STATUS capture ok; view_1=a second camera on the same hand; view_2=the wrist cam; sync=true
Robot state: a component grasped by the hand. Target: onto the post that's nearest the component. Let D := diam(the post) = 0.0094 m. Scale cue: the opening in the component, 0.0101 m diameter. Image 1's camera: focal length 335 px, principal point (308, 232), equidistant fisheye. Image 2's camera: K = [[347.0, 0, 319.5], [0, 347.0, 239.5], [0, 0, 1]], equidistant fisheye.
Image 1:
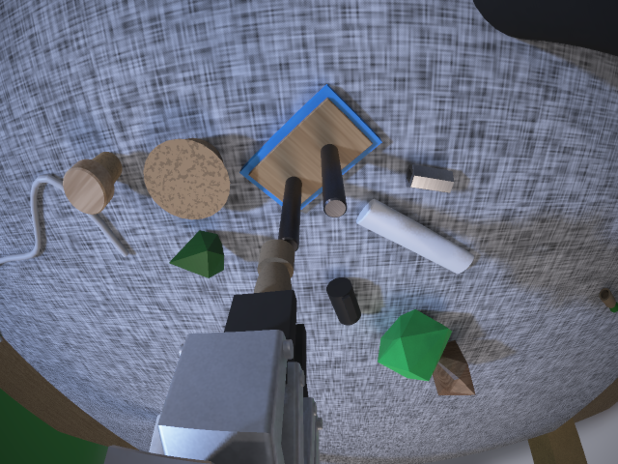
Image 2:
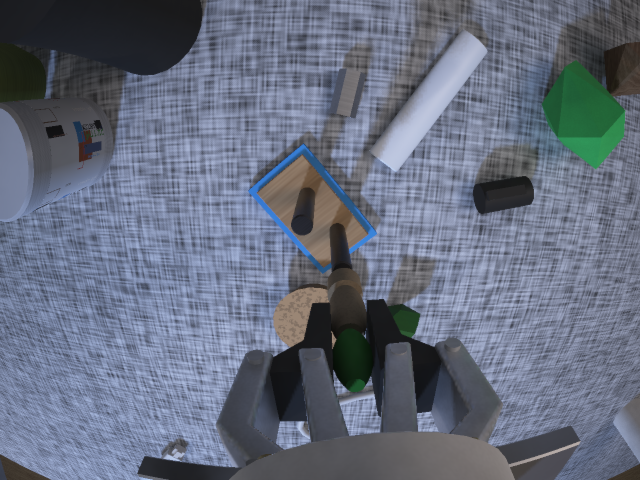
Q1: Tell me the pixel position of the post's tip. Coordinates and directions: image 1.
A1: (288, 246)
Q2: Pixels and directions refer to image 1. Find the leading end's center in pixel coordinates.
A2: (277, 251)
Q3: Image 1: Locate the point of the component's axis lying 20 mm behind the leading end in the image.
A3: (273, 286)
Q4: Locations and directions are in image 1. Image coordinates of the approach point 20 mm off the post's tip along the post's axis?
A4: (285, 280)
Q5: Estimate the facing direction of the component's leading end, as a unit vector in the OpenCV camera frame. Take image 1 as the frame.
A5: [0.01, -0.62, 0.79]
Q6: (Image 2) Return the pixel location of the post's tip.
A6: (342, 271)
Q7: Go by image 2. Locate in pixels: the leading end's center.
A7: (343, 282)
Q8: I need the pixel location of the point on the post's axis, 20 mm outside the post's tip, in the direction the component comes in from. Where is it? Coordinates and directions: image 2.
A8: (344, 293)
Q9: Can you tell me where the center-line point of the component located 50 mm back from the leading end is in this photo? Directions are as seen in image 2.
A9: (352, 356)
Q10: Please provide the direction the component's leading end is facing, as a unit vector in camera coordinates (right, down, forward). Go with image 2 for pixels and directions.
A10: [0.01, -0.36, 0.93]
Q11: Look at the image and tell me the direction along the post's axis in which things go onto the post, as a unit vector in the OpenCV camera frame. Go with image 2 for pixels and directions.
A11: [0.01, -0.36, 0.93]
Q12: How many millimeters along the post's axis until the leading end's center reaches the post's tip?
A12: 2.3 mm
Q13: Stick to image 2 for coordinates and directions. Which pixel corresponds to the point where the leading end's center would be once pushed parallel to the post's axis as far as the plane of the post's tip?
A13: (343, 280)
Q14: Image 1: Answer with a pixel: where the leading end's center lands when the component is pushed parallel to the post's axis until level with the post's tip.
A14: (278, 248)
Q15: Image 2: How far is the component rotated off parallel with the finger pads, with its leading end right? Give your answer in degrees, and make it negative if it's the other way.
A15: 0
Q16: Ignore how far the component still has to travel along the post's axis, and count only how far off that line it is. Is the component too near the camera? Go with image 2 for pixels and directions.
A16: No
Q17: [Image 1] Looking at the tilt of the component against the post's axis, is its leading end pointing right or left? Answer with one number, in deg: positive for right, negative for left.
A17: 0
